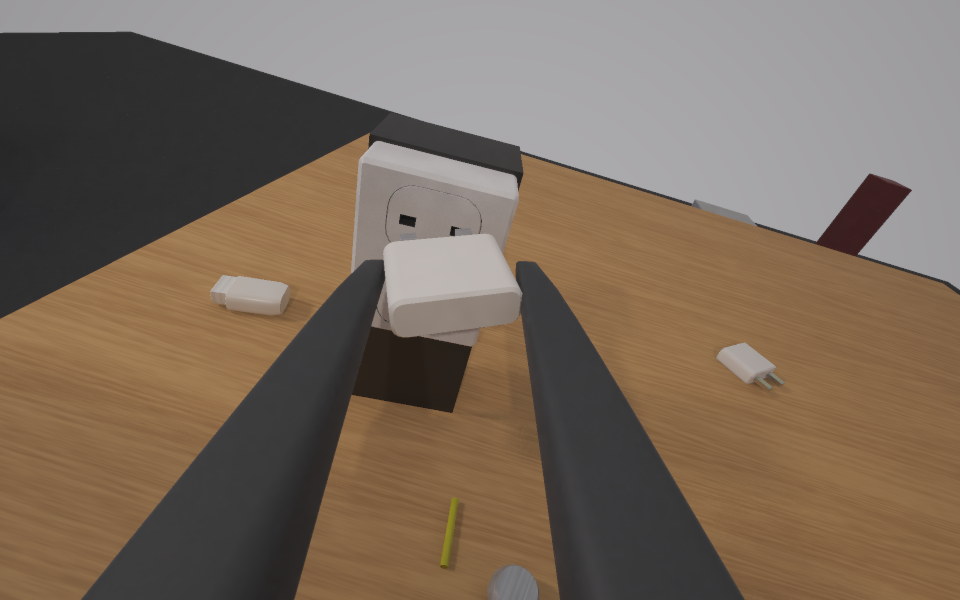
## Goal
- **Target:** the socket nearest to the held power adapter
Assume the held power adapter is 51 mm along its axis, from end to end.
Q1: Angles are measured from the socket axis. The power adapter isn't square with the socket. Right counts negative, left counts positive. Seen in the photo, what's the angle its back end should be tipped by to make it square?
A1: 15°
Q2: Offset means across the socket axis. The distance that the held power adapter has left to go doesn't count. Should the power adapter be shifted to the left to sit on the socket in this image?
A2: Yes
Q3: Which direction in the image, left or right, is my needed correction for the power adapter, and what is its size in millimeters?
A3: Left, 1.8 mm
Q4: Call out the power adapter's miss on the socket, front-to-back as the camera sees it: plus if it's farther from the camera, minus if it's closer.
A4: -2.4 mm
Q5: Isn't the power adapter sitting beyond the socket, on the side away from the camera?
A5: No
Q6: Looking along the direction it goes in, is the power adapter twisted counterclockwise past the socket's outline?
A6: Yes.
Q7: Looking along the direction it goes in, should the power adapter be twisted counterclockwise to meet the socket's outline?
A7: No.
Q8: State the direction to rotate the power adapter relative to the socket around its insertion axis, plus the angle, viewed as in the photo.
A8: clockwise, 12°
